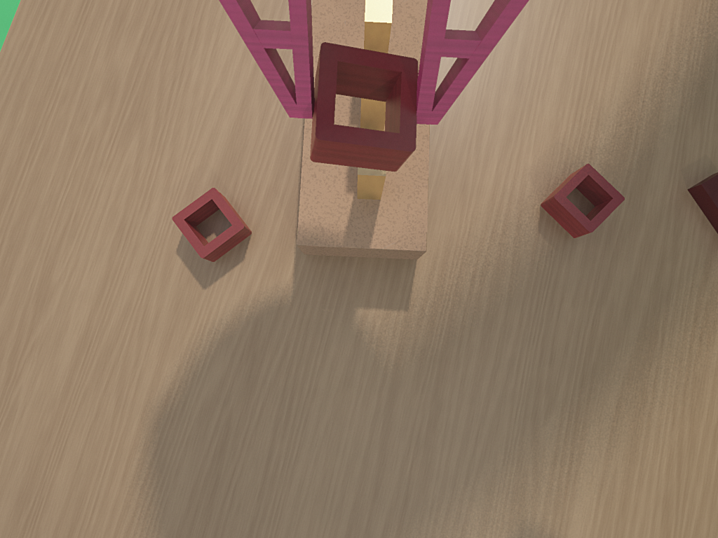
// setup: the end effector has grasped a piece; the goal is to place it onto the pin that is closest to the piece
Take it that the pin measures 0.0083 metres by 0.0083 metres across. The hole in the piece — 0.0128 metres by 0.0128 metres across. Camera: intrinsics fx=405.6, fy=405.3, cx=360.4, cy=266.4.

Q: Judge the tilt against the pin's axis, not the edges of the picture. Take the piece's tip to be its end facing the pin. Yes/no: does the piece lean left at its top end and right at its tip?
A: no
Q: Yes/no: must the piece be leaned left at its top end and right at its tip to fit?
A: yes
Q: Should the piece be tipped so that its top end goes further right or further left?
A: left
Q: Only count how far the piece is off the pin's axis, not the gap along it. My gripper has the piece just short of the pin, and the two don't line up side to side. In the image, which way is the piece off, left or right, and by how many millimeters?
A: Left, 4.5 mm
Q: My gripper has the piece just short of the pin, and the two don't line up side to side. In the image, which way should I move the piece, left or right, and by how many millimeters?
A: Right, 4.5 mm
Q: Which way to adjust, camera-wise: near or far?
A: Far.
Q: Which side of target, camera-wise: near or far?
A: Near.
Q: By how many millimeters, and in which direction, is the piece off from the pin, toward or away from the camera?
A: 3.1 mm toward the camera
